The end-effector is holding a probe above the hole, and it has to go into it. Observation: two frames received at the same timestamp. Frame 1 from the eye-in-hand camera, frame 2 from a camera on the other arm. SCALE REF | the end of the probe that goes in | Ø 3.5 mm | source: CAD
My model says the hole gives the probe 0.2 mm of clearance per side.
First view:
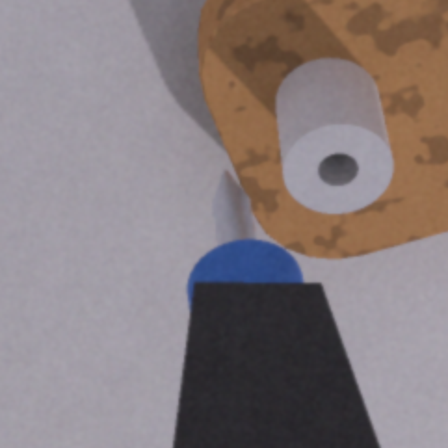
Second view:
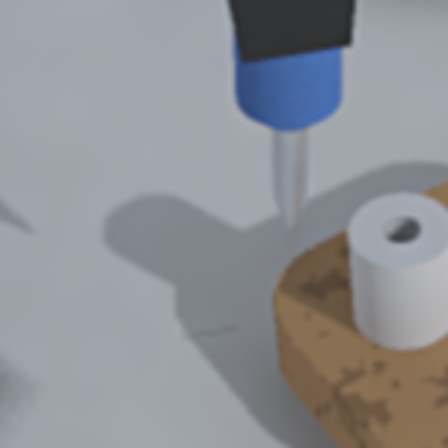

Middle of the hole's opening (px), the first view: [338, 169]
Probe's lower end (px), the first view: [225, 172]
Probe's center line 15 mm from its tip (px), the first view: [242, 269]
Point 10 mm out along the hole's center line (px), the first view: [348, 234]
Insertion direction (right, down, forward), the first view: [-0.01, -0.55, 0.84]
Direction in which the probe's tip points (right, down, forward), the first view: [-0.07, -0.52, 0.85]
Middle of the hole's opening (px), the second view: [401, 229]
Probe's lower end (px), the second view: [291, 234]
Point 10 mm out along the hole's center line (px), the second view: [398, 155]
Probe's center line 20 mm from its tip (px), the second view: [288, 73]
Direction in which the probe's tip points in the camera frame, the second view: [-0.07, 0.79, 0.60]
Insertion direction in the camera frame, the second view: [-0.02, 0.76, 0.64]
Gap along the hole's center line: 1.4 mm
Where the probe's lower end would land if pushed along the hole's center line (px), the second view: [292, 244]
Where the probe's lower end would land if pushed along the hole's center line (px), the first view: [225, 163]
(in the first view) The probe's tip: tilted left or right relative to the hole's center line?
Left
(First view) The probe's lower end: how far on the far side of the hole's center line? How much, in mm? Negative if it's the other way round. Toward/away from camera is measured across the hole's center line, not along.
-2.2
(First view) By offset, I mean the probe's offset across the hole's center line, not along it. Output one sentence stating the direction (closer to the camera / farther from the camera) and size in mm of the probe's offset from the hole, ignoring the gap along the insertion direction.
The probe is 2.2 mm closer to the camera.
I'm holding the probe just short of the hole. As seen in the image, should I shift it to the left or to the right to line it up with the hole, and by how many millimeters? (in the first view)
To the right, 10.6 mm
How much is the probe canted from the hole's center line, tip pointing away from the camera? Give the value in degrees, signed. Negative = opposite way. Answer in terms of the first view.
1
